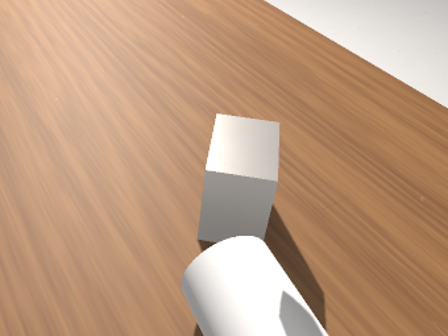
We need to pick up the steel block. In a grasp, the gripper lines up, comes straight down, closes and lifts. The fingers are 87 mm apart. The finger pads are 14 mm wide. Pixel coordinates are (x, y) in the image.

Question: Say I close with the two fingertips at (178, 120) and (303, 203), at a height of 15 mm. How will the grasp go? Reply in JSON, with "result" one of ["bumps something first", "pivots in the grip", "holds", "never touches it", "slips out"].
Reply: {"result": "slips out"}
